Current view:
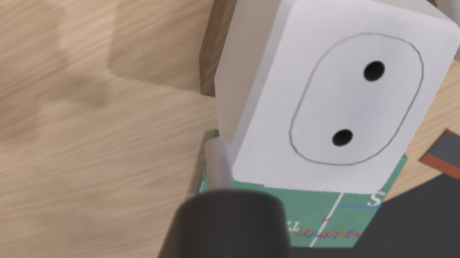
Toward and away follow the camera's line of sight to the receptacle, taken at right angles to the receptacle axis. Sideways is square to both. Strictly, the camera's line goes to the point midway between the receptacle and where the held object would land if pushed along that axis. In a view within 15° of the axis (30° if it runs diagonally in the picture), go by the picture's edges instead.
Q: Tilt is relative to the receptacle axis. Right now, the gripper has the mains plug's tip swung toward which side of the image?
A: Right

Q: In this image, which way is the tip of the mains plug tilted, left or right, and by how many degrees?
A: Right, 3 degrees

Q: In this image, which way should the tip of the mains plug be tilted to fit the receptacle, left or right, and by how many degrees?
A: Left, 3 degrees

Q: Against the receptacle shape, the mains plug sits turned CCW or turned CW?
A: CCW

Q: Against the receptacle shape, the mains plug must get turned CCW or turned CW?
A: CW

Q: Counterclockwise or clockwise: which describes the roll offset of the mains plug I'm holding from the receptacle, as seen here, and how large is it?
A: Counterclockwise, 2°.

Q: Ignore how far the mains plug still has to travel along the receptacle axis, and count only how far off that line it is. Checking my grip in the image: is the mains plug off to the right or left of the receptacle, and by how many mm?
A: Left, 35 mm

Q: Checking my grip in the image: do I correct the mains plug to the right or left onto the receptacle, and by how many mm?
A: Right, 35 mm

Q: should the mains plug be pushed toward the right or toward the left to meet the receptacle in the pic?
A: toward the right

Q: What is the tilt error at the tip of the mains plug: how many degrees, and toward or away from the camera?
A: 11° toward the camera
